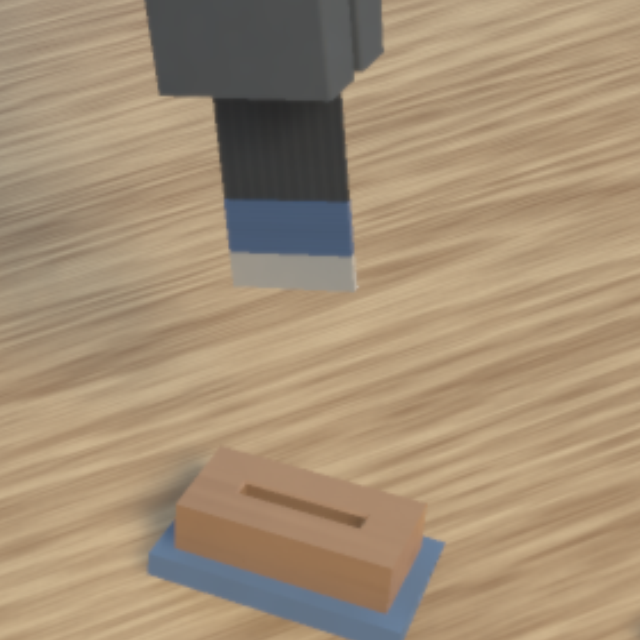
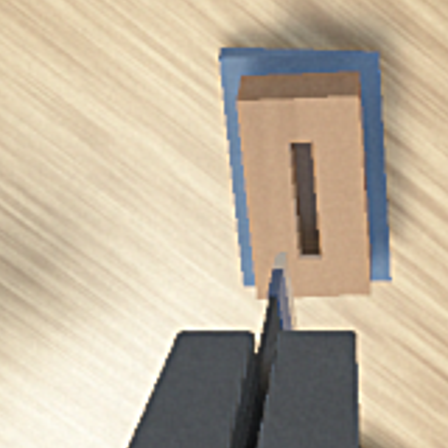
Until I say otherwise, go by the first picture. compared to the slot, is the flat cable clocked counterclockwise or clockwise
counterclockwise
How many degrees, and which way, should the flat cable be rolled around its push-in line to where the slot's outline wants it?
4° clockwise.
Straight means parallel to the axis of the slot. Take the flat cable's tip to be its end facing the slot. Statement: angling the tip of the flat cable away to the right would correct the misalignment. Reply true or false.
false
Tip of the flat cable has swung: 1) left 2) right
2
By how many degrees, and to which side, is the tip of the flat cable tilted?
9° to the right
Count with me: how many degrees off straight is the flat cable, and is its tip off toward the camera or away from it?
2 degrees, toward the camera.
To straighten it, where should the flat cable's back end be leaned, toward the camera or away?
It should be leaned toward the camera.
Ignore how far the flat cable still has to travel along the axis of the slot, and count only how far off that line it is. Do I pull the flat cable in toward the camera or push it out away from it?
Pull it in toward the camera, 0.8 mm.
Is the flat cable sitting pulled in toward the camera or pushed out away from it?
Pushed out away from the camera, 0.8 mm.
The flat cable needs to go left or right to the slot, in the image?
Right
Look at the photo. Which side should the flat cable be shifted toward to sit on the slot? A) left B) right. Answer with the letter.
B
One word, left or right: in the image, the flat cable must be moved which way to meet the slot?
right
